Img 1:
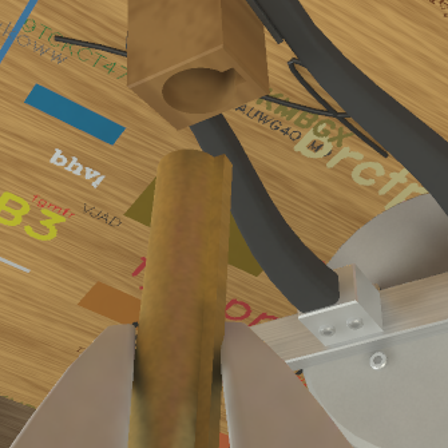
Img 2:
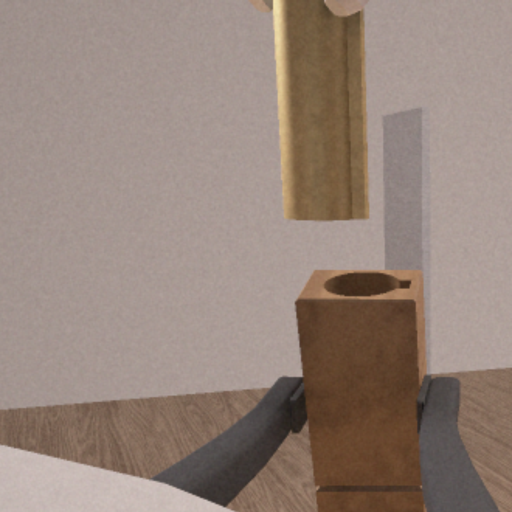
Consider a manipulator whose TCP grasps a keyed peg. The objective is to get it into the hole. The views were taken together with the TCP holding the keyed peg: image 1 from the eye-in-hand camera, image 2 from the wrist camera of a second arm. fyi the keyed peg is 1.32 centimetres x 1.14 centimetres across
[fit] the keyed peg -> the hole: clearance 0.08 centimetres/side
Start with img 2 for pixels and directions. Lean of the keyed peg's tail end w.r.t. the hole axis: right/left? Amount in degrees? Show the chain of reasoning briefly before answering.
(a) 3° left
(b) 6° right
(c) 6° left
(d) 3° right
Tip at (320, 218)
30 mm back along its center line: (312, 15)
If it were straight, that would be at (302, 13)
The difference has a component of 9.5 px right
At about 6.94 px/mm, that's 9.5 / 6.94 = 1.4 mm
Its tail end leans asin(1.4 / 30) = 3° that way, so its tip points left
So: d

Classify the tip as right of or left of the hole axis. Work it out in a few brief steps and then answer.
Tip at (320, 218), hole at (362, 283)
Gap along the axis ≈ 12.5 mm
Pushed straight in, it lands at (327, 292)
Its miss has a component of 35.2 px left
Scale that way ≈ 6.03 px/mm
Offset = 35.2 / 6.03 = 5.8 mm
So: Left

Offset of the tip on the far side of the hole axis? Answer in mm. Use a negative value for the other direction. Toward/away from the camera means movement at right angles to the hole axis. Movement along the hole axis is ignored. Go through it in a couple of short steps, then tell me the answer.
Img 2: tip at (320, 218), hole at (362, 283)
Img 1: tip at (189, 171), hole at (199, 91)
Let g be the gap along the axis, d the offset away from img 2's camera, and s the offset to the right in img 2
s ≈ -5.8 mm
In img 2 it looks 10.7 mm out along the axis: 0.95 g + 0.32 d + 0.01 s = 10.7
In img 1 it looks 13.8 mm out along the axis: 0.78 g - 0.47 d - 0.41 s = 13.8
Solving: g = 12.5 mm, d = -3.5 mm
So: -3.5

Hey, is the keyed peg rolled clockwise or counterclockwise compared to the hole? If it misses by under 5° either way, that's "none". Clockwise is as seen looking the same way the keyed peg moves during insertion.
none

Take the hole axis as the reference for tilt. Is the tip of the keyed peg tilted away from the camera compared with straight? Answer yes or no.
no

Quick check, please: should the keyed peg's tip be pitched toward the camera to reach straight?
No

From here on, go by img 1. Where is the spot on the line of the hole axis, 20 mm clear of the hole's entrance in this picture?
(202, 187)

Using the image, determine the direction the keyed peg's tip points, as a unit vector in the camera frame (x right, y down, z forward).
[0.06, -0.72, 0.69]

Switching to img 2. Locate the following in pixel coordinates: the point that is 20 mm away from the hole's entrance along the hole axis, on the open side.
(353, 165)

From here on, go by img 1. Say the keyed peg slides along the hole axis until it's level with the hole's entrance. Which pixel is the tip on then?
(188, 114)
